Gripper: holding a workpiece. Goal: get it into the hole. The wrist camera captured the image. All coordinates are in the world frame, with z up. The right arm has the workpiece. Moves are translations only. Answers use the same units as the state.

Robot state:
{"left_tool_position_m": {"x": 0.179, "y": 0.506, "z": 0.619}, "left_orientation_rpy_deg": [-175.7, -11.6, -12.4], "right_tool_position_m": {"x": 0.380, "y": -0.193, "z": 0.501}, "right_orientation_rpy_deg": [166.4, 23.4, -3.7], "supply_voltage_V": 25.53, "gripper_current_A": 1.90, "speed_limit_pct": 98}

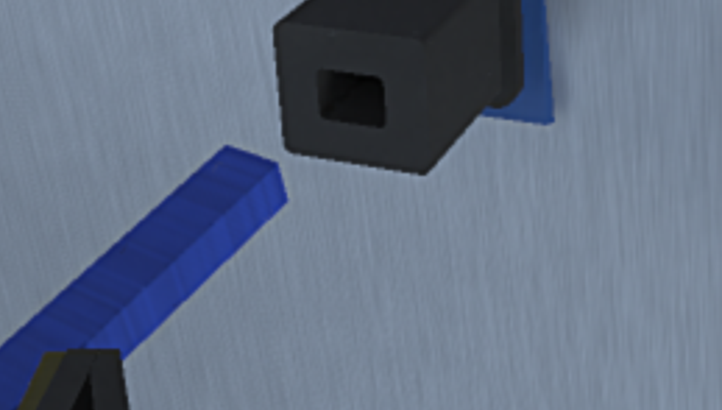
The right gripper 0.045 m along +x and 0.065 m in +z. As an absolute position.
{"x": 0.425, "y": -0.193, "z": 0.566}
